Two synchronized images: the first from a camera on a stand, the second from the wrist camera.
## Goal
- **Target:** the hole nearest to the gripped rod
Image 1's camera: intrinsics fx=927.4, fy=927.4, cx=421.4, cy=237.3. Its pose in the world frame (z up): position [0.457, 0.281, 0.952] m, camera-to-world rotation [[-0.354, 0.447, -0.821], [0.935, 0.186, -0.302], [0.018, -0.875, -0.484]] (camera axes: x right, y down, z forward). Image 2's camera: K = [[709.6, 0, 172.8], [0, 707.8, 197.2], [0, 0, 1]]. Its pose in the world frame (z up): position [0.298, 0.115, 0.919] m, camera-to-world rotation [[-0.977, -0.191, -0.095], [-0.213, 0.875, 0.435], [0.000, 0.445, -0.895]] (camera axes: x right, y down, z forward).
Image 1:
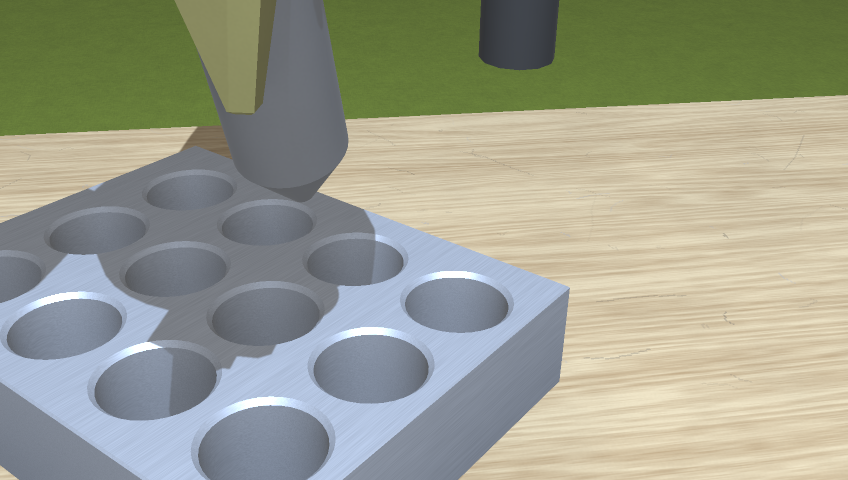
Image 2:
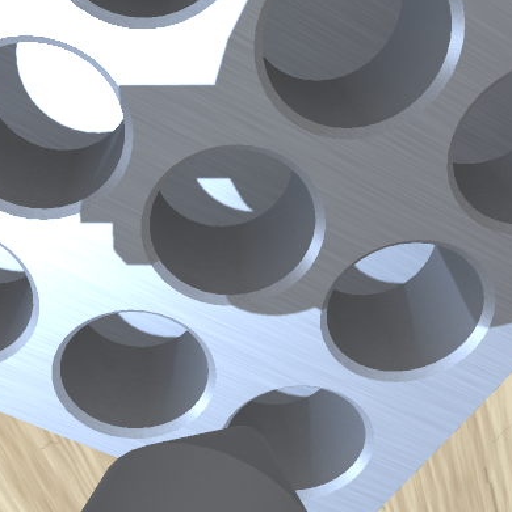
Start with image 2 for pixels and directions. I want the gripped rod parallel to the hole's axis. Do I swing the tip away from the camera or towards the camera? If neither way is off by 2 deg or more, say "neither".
Towards

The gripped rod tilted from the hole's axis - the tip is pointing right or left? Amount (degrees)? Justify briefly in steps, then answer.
Tip at (246, 443)
10 mm back along its center line: (224, 499)
If it were straight, that would be at (254, 506)
The difference has a component of 29.2 px left
At about 8.33 px/mm, that's 29.2 / 8.33 = 3.5 mm
Its rear end leans asin(3.5 / 10) = 20° that way, so its tip points right
=> Right, 20 deg

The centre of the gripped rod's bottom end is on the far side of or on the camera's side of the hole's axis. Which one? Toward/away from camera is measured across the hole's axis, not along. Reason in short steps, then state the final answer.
Image 2: tip at (246, 443), hole at (232, 229)
Image 1: tip at (302, 193), hole at (265, 311)
Let g be the gap along the axis, d the offset away from image 2's camera, and s the offset to the right in image 2
s ≈ -2.3 mm
In image 2 it looks 28.2 mm out along the axis: 0.49 g + 0.87 d + 0.02 s = 28.2
In image 1 it looks 28.4 mm out along the axis: 0.84 g - 0.1 d + 0.54 s = 28.4
Solving: g = 36.7 mm, d = 11.8 mm
=> Far side

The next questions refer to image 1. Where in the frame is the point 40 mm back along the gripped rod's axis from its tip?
(270, 67)

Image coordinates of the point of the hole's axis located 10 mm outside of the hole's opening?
(263, 280)

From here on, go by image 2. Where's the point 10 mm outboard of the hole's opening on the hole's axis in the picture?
(237, 260)

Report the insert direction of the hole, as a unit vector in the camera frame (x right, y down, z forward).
[0.00, -0.45, 0.90]

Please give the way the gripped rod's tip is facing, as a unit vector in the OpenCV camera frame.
[0.36, -0.38, 0.85]

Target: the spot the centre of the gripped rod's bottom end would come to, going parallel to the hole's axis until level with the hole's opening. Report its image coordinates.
(227, 288)

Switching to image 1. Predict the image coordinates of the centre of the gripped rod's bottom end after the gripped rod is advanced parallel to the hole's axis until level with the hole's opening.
(308, 316)
